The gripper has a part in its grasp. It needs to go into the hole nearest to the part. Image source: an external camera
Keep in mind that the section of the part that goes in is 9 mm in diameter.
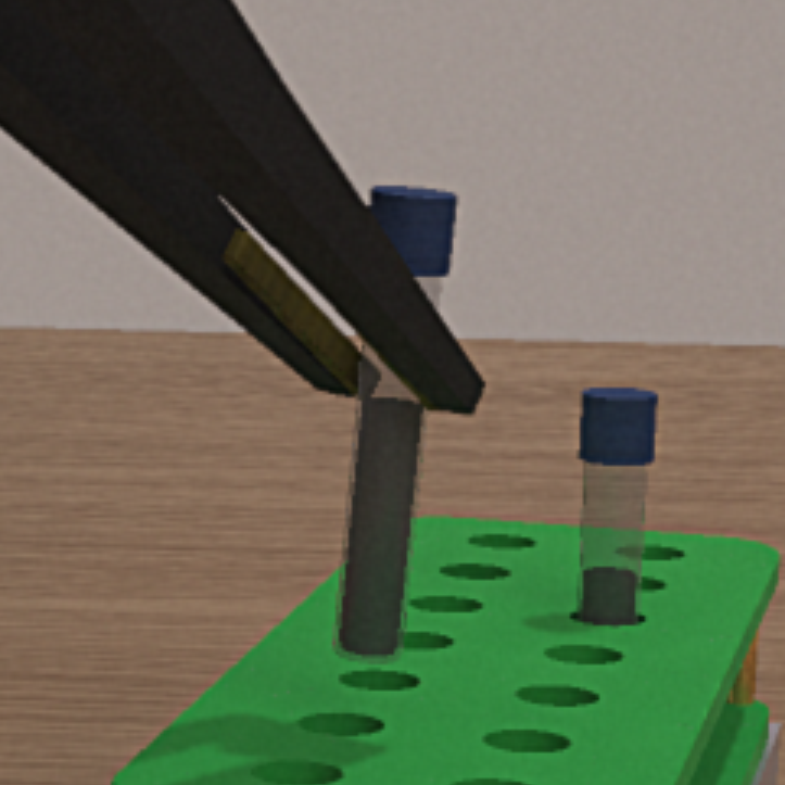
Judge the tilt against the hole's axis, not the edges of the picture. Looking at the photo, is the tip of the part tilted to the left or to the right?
To the left.

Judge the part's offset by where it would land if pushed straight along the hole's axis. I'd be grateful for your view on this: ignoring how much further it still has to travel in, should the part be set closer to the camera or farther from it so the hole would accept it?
closer

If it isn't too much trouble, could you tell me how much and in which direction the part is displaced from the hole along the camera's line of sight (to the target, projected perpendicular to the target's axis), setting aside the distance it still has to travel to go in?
3 mm away from the camera

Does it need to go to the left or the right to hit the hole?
left

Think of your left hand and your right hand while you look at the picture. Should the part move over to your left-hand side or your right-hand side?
It should move over to the left-hand side.

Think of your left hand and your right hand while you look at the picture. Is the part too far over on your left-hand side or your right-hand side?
It's too far over on the right-hand side.
